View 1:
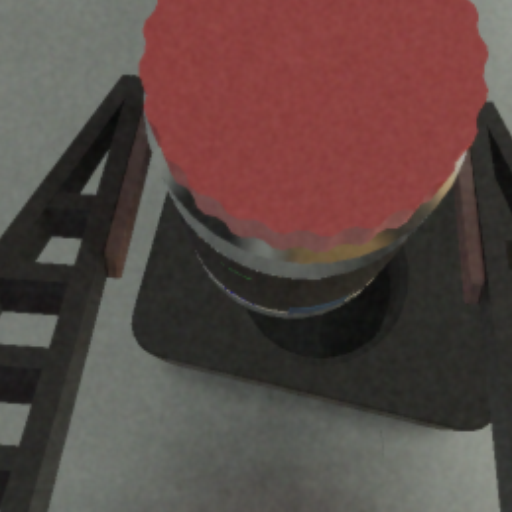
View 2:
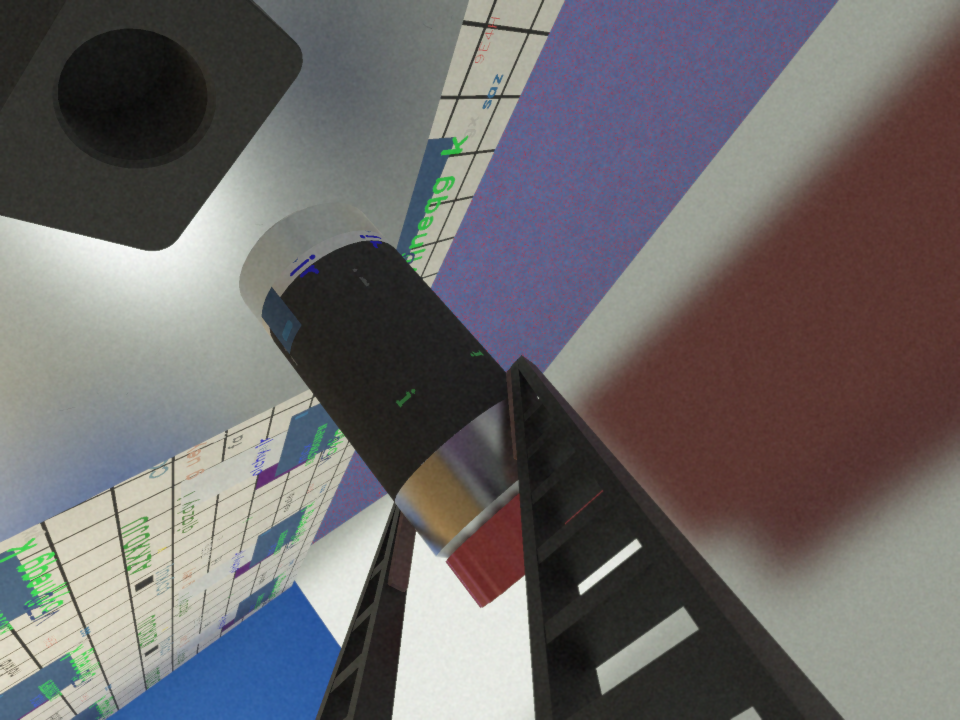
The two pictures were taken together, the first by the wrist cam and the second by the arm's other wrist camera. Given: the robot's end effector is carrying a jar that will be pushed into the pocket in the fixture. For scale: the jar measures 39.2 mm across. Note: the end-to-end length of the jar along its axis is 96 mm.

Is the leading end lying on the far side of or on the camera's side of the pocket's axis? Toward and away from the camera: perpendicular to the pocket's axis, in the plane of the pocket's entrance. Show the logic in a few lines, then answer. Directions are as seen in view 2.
Leading end at [305, 257], pocket at [142, 103]
Gap along the axis ≈ 83.9 mm
Pushed straight in, it lands at [151, 80]
Its miss has a component of 14.7 px towards the camera
Scale that way ≈ 3.24 px/mm
Offset = 14.7 / 3.24 = 4.5 mm
Answer: Camera's side
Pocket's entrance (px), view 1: [320, 273]
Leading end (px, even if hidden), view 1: [292, 214]
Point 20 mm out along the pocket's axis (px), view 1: [323, 262]
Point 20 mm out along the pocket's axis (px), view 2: [174, 141]
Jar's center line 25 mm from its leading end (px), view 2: [358, 322]
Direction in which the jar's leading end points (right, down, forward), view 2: [-0.64, -0.72, 0.27]
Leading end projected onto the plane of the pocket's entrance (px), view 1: [289, 272]

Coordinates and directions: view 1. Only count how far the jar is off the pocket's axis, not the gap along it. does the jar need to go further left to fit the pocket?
no

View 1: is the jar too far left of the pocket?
yes

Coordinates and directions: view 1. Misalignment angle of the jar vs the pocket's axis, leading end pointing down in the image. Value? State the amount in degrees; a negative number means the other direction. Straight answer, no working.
-1
